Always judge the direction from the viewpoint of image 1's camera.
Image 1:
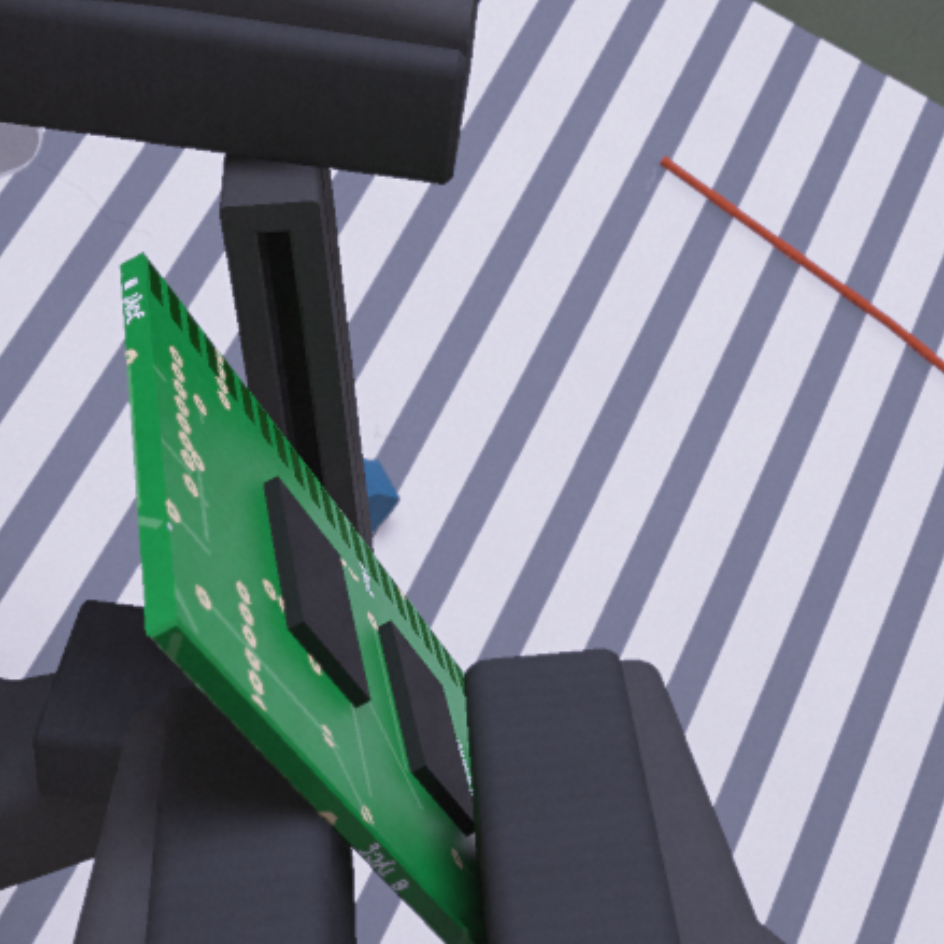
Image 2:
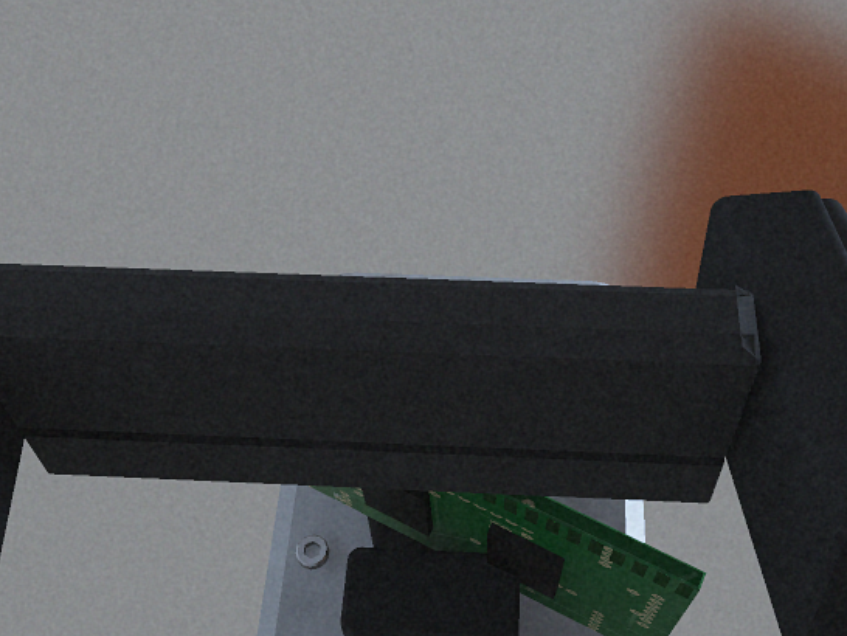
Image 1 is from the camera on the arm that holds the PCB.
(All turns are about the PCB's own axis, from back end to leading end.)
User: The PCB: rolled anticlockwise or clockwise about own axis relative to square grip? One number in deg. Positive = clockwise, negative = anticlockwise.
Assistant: -23

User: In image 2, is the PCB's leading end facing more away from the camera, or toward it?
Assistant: Toward

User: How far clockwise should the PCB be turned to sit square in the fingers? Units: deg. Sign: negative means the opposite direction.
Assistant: 23
